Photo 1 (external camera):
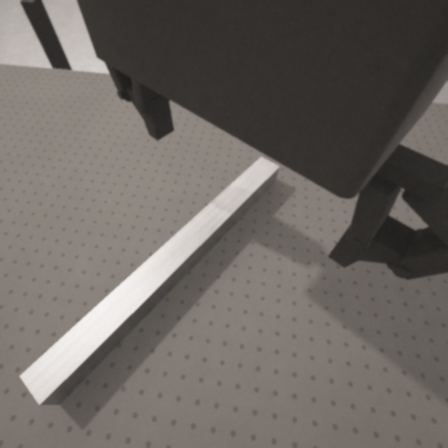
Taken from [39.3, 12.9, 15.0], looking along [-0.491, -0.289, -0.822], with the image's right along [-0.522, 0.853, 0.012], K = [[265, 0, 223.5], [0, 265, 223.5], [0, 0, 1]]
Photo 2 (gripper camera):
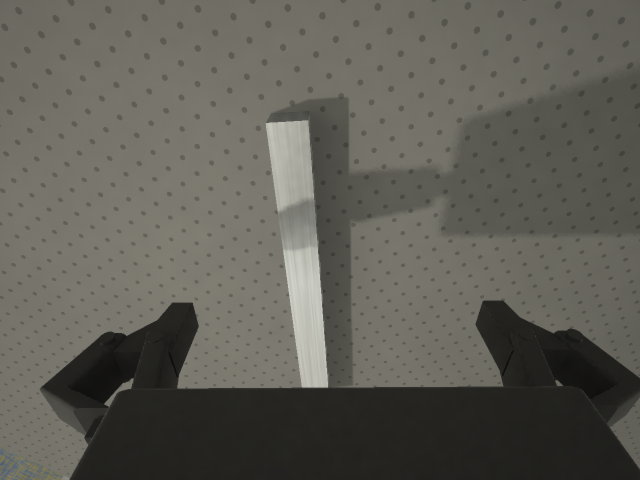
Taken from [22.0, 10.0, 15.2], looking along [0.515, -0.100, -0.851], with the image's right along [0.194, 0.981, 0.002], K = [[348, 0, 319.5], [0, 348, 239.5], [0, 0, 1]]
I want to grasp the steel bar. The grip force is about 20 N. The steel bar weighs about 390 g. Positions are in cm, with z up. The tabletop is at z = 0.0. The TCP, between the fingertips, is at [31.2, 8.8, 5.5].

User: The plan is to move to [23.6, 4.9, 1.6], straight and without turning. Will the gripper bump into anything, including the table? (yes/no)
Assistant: no
